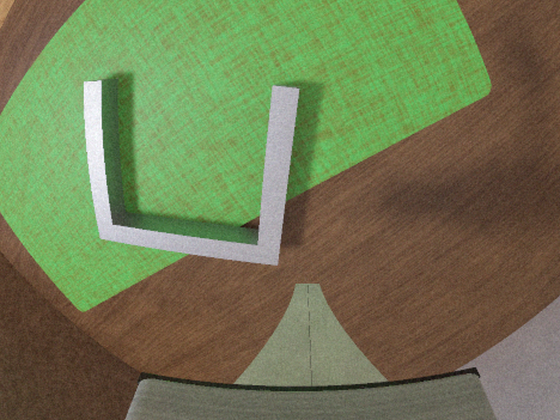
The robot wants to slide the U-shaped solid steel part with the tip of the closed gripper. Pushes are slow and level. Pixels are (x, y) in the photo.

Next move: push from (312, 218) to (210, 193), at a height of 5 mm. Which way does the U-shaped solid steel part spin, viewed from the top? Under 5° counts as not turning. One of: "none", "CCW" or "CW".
none
